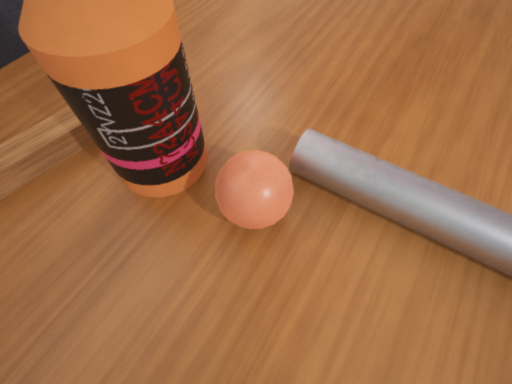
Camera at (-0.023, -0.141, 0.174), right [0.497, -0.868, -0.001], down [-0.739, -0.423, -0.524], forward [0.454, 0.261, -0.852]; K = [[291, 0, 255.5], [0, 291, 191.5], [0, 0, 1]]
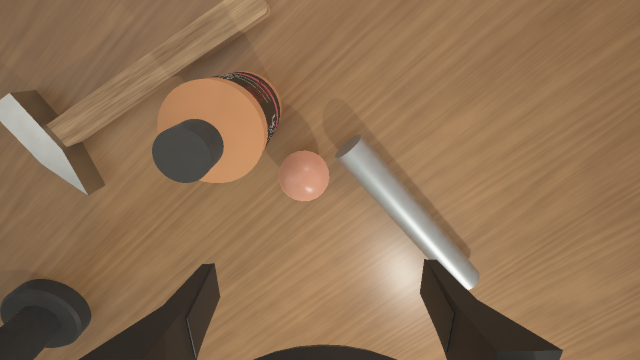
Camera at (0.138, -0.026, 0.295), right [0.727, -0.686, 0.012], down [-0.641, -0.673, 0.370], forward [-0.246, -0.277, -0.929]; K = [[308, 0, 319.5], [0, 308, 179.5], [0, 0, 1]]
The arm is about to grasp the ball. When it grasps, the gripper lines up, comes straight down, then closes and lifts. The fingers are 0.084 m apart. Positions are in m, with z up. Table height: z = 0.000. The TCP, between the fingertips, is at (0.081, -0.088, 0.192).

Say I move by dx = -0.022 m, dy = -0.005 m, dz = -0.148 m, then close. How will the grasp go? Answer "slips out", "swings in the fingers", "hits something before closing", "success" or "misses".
slips out

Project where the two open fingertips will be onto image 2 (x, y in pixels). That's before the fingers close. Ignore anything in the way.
(256, 184) and (351, 182)

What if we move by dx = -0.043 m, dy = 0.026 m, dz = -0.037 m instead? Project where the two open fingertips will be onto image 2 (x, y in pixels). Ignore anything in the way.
(148, 250) and (306, 247)

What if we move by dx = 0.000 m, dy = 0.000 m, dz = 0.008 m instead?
(211, 294) and (428, 290)
